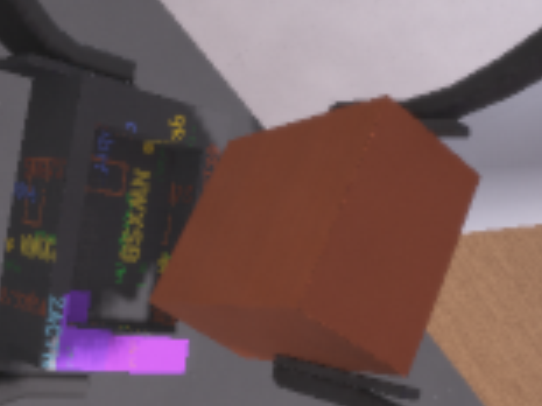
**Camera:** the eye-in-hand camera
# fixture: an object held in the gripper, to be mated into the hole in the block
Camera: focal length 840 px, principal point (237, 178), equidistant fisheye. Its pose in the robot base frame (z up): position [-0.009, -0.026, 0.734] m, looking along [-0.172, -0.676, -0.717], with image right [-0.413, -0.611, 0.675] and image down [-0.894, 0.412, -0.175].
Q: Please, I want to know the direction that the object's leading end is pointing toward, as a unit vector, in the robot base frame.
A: [-0.03, -0.21, -0.98]
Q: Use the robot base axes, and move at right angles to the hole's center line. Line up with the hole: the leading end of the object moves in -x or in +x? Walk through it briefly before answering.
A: Move down in the image ≈ -0.4 mm, along [-0.82, 0.54, -0.20]
Move away from the camera ≈ -10.8 mm, along [-0.55, -0.83, -0.01]
x: -0.4 × -0.82 + -10.8 × -0.55 = 6.3 mm
Answer: +x
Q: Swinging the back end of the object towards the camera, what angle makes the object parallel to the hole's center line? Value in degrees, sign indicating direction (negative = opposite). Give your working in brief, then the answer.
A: Leading end at (235, 248)
50 mm back along its center line: (397, 235)
If it were straight, that would be at (437, 274)
The difference has a component of 36.8 px towards the camera
At about 3.5 px/mm, that's 36.8 / 3.5 = 10.5 mm
Its back end leans asin(10.5 / 50) = 12° that way, so its leading end points away from the camera
Answer: -12
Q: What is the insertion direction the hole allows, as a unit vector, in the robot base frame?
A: [0.18, -0.10, -0.98]
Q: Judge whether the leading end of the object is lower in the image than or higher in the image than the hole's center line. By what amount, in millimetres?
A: lower, 0.4 mm
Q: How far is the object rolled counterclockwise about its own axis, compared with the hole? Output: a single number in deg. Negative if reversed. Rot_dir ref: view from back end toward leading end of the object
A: -23
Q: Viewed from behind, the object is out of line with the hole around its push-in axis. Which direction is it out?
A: Clockwise
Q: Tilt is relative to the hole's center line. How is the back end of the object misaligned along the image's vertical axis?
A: Tilted up
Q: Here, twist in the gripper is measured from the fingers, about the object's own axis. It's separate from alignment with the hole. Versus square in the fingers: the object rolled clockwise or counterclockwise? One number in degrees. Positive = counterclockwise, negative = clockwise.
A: -18
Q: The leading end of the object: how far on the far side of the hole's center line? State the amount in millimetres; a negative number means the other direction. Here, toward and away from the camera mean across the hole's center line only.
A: 10.8
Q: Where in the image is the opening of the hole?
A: (137, 233)
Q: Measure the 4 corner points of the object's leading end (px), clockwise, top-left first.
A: (228, 140), (312, 201), (242, 357), (148, 301)
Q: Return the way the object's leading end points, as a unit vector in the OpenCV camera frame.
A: [-0.52, 0.11, 0.85]
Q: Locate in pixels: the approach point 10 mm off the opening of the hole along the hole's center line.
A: (165, 237)
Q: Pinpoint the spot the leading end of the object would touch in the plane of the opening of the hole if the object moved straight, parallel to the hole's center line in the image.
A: (175, 240)
